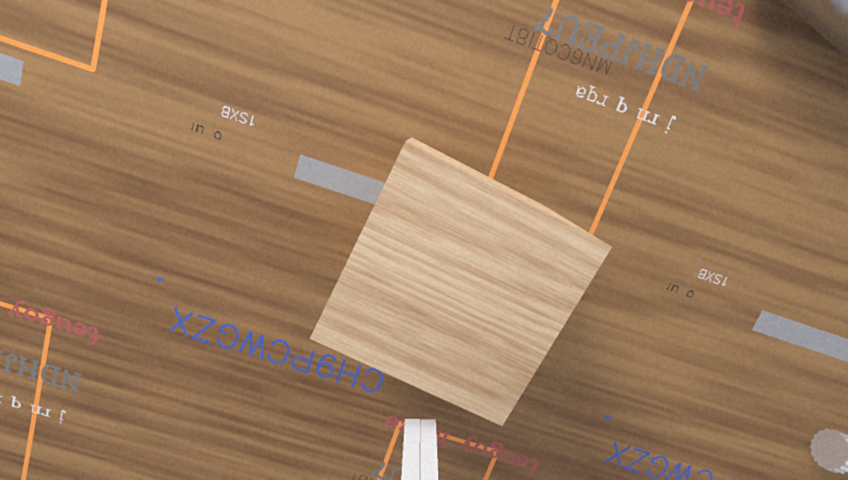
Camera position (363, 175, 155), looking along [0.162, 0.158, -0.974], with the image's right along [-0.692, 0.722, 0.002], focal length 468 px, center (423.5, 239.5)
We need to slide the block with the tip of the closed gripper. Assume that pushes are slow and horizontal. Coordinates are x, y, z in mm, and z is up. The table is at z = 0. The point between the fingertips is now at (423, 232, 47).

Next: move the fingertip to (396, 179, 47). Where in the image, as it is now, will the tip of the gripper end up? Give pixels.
(337, 244)

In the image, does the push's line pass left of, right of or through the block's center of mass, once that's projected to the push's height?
Left of it

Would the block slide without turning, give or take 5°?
No.
